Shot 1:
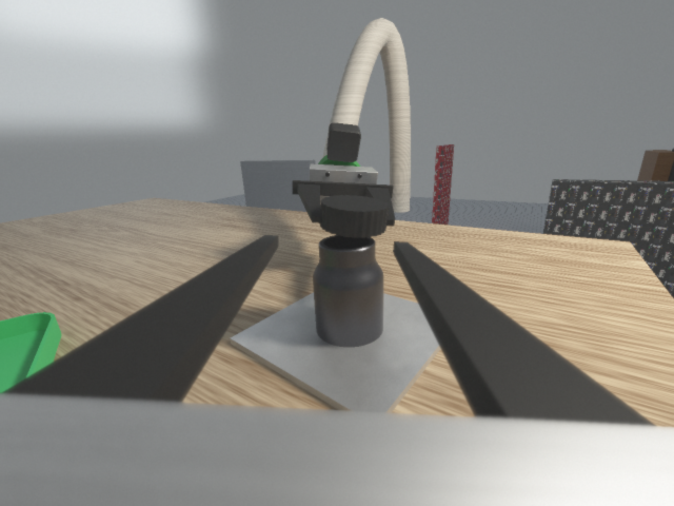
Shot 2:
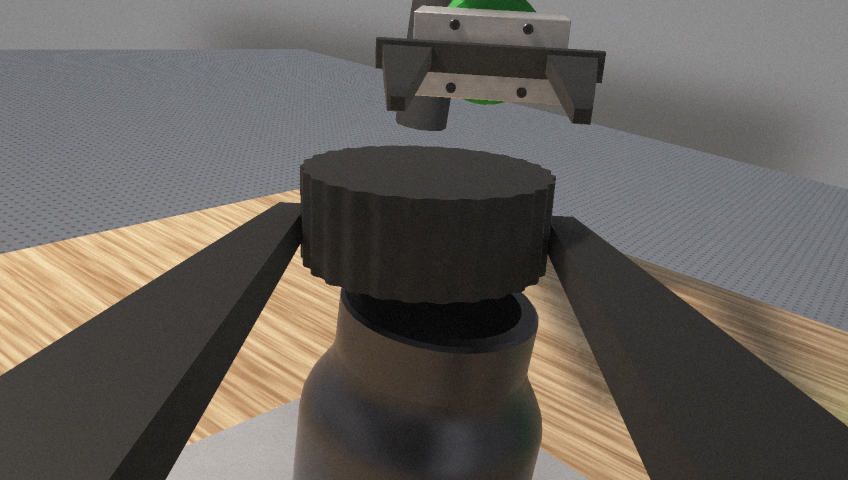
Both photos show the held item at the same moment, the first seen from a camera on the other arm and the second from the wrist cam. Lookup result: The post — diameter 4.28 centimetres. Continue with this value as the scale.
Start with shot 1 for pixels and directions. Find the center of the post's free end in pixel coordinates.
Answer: (346, 241)
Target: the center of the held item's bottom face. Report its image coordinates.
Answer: (352, 226)
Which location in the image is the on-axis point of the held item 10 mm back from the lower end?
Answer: (353, 213)
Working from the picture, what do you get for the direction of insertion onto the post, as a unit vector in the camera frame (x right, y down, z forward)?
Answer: [0.04, 0.94, 0.33]
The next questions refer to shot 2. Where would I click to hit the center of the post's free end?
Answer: (440, 297)
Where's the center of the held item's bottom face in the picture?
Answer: (423, 256)
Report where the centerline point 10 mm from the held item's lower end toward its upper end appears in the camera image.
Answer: (426, 208)
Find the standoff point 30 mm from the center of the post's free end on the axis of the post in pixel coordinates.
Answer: (463, 162)
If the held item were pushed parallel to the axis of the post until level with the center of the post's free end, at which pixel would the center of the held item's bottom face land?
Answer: (416, 301)
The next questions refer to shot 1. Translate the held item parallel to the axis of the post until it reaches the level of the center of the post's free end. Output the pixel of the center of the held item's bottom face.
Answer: (353, 239)
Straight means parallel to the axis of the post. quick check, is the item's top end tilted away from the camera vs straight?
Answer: no
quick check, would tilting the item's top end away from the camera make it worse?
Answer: no
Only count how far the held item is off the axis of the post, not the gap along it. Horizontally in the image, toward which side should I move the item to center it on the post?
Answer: The left.
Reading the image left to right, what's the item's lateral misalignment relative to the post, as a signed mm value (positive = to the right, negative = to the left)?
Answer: +5 mm
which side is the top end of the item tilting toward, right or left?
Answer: right
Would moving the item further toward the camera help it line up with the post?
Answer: Yes
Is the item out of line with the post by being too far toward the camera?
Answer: No
